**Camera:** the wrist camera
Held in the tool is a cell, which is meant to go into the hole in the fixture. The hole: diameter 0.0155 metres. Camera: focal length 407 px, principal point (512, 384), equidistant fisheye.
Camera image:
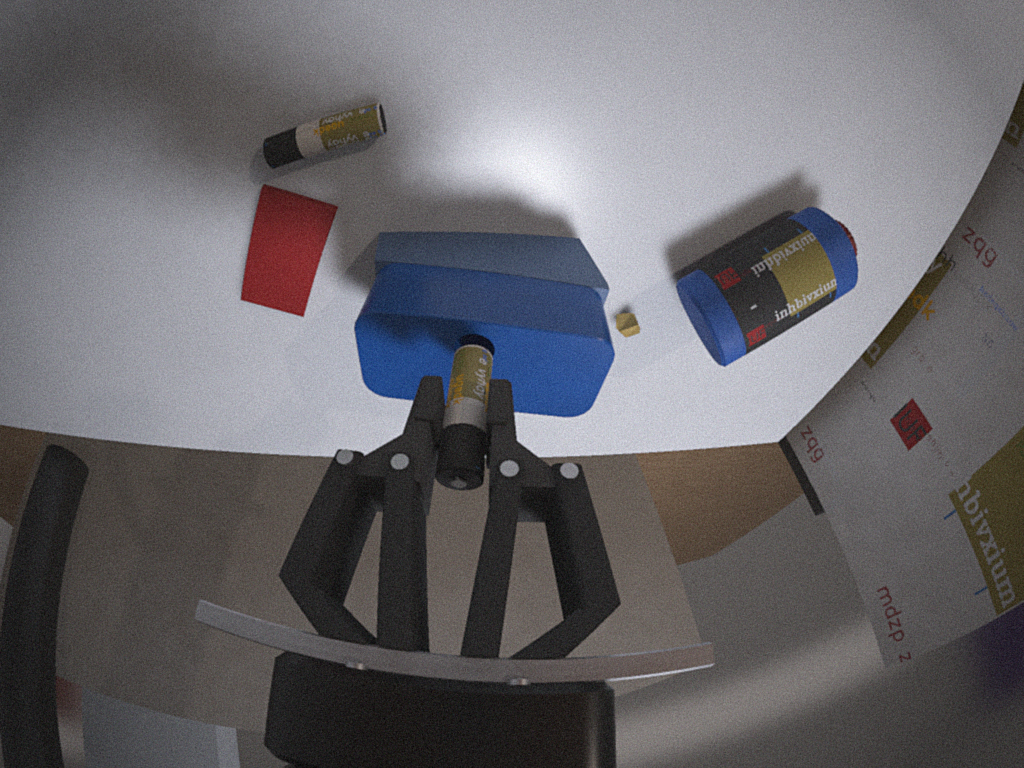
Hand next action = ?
It's lined up and straight, so guide it straight in.
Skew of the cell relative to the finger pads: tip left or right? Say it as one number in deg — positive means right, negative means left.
0
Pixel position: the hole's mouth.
(474, 349)
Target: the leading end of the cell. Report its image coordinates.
(473, 358)
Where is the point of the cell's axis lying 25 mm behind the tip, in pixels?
(466, 412)
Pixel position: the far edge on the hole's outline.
(472, 363)
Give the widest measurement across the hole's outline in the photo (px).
41
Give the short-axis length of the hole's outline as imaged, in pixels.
30
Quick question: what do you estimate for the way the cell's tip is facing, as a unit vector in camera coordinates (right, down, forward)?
[0.02, -0.74, 0.67]
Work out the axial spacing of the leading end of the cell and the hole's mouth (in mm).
5
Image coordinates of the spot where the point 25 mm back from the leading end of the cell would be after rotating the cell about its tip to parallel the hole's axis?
(466, 412)
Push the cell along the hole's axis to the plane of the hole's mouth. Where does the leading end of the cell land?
(474, 349)
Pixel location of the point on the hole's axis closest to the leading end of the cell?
(473, 358)
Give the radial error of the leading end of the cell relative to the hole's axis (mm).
0
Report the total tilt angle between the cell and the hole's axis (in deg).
0
